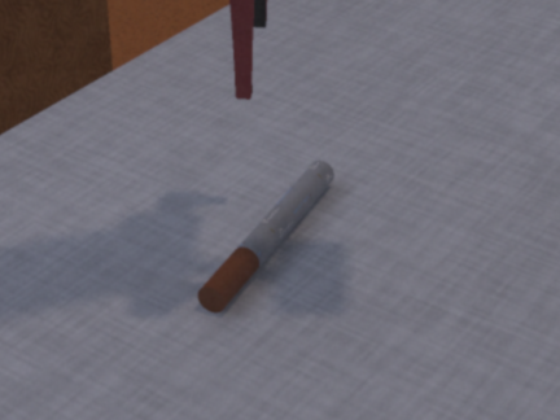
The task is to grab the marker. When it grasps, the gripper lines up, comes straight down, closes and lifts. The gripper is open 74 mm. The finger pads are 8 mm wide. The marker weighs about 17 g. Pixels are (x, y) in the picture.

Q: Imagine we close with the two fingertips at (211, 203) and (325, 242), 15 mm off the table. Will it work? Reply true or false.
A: false
